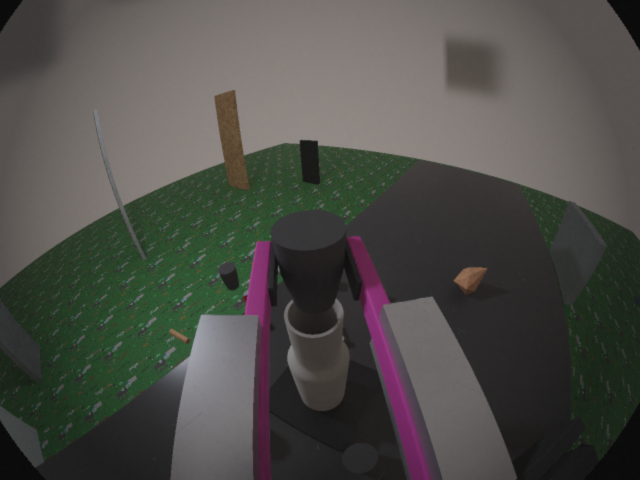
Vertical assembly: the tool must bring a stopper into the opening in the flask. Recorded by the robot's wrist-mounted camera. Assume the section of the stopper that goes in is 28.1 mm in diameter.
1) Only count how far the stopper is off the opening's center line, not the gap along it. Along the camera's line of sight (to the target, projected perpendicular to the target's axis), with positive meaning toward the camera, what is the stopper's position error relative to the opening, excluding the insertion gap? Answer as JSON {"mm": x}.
{"mm": 1.2}
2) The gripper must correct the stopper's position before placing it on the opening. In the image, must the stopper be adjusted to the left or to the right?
To the left
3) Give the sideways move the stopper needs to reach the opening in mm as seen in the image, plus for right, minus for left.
-1.2 mm
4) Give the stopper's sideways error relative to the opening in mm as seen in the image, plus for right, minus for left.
+1.2 mm
